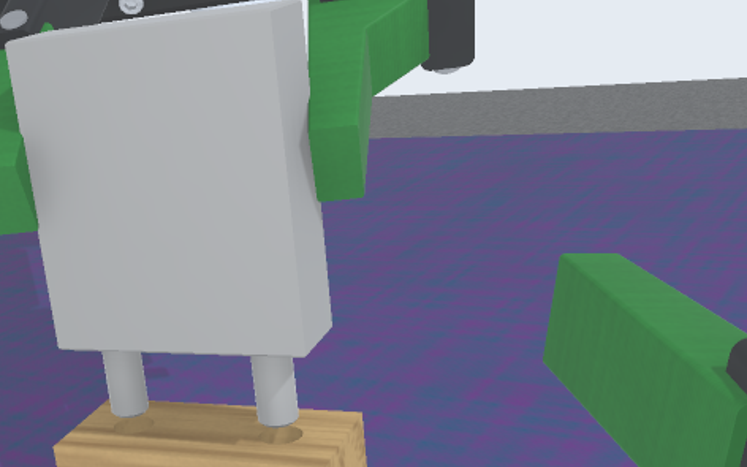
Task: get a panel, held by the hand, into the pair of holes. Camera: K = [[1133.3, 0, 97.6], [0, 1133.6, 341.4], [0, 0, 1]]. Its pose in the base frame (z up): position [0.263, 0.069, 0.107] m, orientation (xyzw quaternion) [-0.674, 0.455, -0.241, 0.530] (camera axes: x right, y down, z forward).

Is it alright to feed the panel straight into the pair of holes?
Yes. It's lined up and straight, so slide it straight in.

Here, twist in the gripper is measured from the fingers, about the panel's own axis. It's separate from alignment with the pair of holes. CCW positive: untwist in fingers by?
+16°

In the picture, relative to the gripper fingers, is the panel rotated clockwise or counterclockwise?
It's rotated clockwise.

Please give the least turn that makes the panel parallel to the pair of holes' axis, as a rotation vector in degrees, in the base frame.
[0, 0, 0]

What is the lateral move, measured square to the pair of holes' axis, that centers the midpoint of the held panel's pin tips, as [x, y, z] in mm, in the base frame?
[0.2, 0.0, 0.0]

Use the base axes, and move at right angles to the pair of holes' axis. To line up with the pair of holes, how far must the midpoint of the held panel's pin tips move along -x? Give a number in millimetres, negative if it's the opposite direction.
0

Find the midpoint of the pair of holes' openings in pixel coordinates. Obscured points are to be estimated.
(204, 429)

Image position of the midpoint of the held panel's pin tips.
(202, 416)

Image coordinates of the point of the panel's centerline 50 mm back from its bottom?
(157, 91)

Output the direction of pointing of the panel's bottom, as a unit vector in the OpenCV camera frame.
[0.15, 0.94, 0.32]
